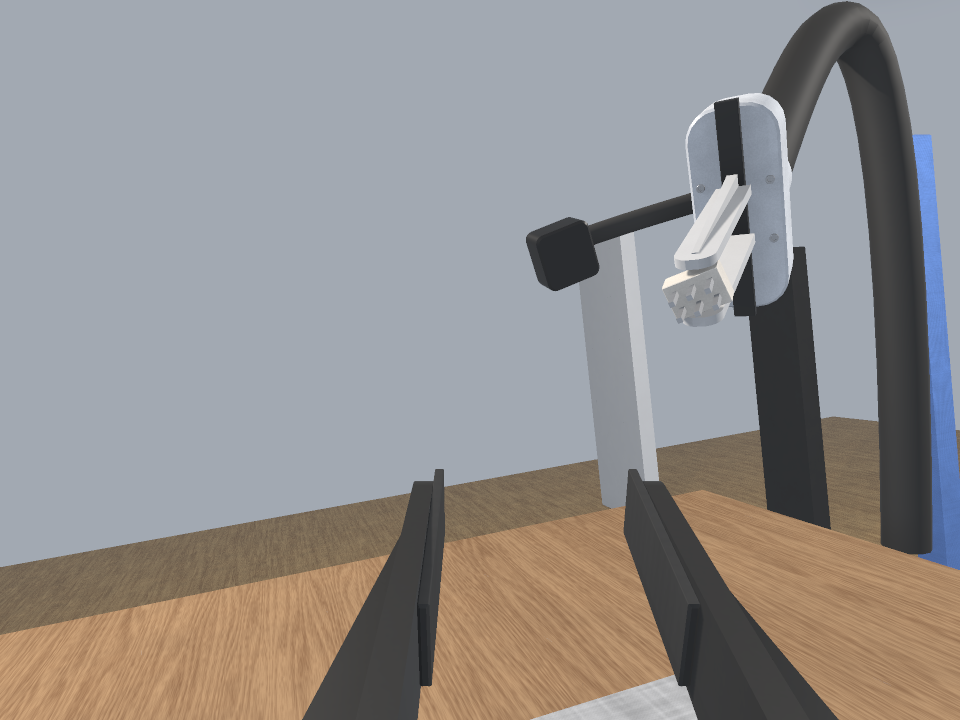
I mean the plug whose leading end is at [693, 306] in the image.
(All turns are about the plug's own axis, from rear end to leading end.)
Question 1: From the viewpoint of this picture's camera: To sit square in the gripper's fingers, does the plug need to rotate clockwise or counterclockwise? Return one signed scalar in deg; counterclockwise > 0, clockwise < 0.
-17
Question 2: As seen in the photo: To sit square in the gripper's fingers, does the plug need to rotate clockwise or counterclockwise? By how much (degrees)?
Clockwise, 17°
